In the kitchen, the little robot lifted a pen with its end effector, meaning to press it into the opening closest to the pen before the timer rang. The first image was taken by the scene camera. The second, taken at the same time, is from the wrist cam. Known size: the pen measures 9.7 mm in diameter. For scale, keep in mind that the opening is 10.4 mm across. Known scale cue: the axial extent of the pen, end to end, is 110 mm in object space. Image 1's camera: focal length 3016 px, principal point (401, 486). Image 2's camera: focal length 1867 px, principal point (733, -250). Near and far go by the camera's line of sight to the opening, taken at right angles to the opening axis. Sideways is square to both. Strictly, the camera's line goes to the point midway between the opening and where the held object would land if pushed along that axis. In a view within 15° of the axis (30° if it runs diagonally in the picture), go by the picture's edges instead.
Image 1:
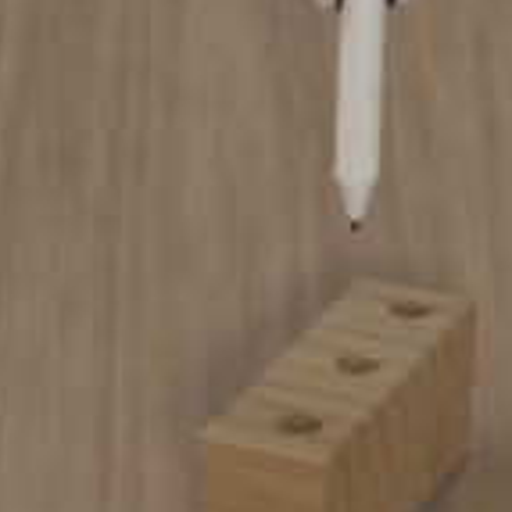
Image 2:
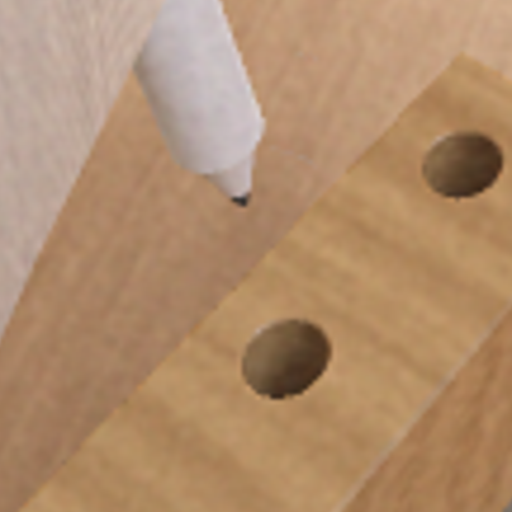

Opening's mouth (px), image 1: (358, 363)
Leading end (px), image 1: (354, 231)
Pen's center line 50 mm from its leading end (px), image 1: (362, 19)
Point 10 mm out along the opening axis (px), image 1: (359, 324)
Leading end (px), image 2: (243, 203)
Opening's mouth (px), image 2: (284, 357)
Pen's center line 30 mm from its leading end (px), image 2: (175, 33)
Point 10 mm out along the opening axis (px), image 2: (269, 312)
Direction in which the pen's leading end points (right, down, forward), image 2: [0.04, 0.72, 0.69]
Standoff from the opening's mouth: 32.9 mm
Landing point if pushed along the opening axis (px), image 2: (295, 361)
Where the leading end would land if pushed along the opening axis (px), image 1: (352, 362)

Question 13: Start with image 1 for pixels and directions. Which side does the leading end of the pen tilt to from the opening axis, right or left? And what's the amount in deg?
Left, 1°

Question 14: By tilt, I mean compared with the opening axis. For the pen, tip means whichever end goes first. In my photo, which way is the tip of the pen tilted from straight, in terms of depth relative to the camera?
Toward the camera

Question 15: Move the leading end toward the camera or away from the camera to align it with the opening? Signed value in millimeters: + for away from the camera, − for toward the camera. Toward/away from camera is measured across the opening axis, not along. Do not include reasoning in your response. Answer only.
-0.3
